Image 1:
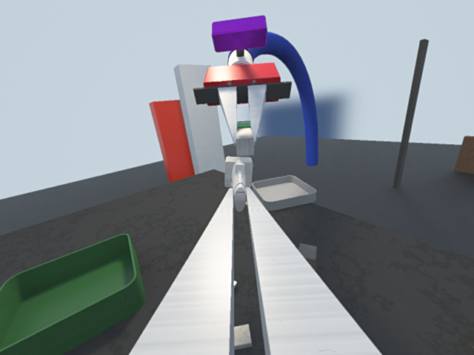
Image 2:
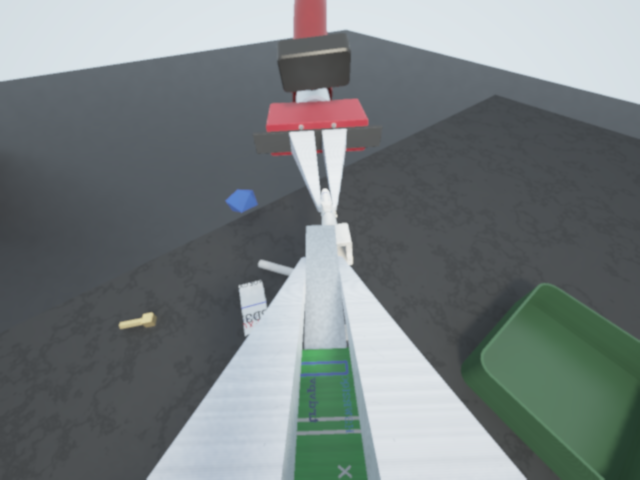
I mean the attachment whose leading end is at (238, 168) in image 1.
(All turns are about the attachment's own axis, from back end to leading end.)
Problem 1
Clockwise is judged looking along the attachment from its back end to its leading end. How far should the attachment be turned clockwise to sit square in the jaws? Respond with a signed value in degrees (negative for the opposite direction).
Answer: -5.9
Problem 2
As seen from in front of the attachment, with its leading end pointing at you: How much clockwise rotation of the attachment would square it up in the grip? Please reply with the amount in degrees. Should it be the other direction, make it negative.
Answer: 5.9
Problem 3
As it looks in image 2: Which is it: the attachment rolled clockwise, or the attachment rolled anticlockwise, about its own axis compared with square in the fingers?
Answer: anticlockwise
